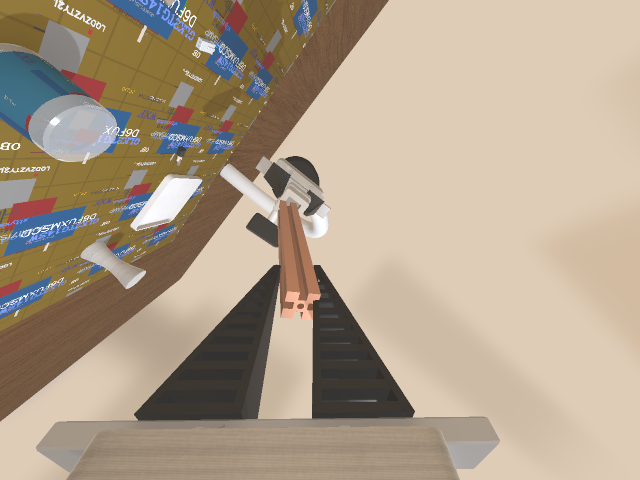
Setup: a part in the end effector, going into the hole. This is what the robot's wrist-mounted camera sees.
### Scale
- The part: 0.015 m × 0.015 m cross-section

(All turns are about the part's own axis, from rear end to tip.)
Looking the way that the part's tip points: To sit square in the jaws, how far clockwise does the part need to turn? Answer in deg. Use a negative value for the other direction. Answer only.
-13
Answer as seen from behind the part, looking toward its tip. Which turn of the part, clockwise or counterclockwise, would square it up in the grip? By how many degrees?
counterclockwise, 13 deg
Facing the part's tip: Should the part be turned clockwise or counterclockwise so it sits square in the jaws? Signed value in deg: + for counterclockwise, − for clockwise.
-13
